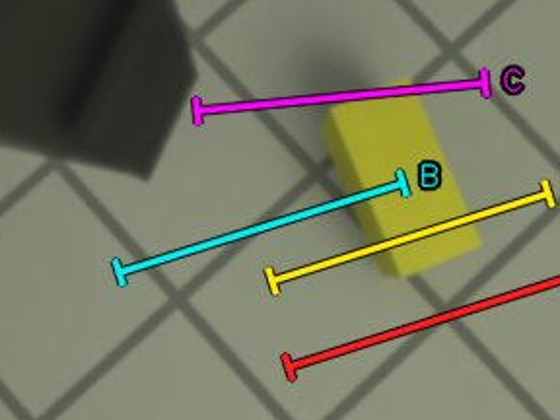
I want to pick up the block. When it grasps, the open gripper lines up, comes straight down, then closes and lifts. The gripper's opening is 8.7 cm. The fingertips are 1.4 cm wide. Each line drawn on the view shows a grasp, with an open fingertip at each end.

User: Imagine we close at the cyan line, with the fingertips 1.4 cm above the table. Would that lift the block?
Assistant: No.
